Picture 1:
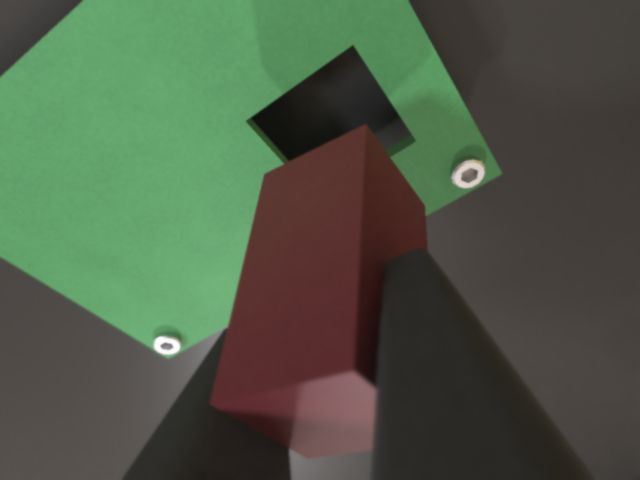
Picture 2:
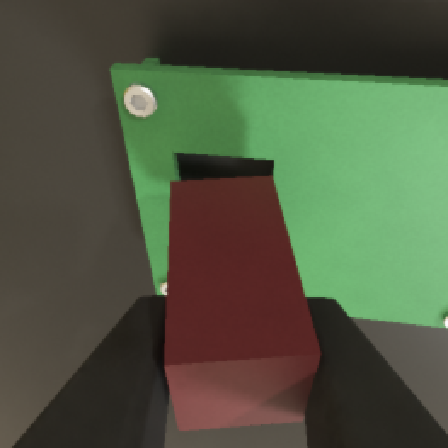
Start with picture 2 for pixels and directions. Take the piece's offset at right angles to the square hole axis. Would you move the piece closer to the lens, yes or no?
No

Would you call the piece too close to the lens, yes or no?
Yes

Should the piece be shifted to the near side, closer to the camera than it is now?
No

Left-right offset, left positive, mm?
-1 mm

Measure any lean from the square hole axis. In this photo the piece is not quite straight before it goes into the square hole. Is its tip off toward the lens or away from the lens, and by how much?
Away from the lens, 3°

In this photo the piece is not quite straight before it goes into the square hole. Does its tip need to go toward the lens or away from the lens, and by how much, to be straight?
Toward the lens, 3°

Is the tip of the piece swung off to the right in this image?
No.

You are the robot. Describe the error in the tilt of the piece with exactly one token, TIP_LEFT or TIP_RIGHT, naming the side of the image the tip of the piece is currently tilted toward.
TIP_LEFT
